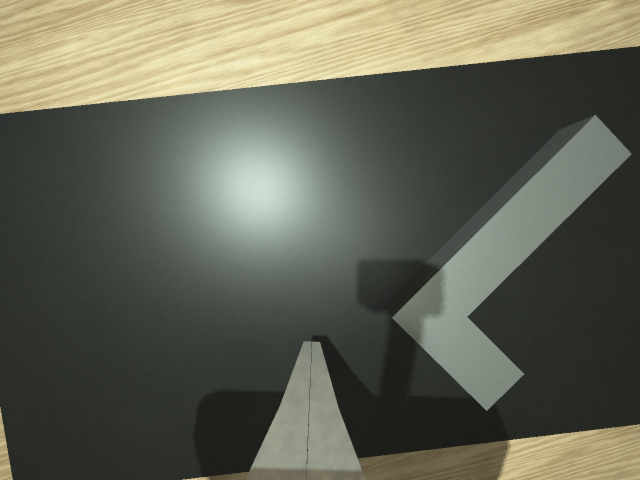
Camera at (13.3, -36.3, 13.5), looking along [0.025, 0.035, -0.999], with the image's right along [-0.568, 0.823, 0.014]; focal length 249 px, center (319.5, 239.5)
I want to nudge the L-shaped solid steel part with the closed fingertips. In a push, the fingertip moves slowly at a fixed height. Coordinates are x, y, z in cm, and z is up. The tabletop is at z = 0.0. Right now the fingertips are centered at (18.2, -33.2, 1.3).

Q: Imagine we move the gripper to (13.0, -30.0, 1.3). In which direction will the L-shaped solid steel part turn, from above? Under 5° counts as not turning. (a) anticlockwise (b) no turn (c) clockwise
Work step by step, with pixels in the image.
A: The push goes from (311, 344) to (423, 296).
In the image, it goes mostly right.
The center of mass is at (490, 263). Projected to the push's height, it's at (497, 265).
The push's line passes through the center of mass.
Pushing right, through the center of mass, slides it with almost no turn.
Answer: b

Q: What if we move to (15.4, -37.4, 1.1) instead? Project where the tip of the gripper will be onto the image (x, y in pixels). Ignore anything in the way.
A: (274, 251)
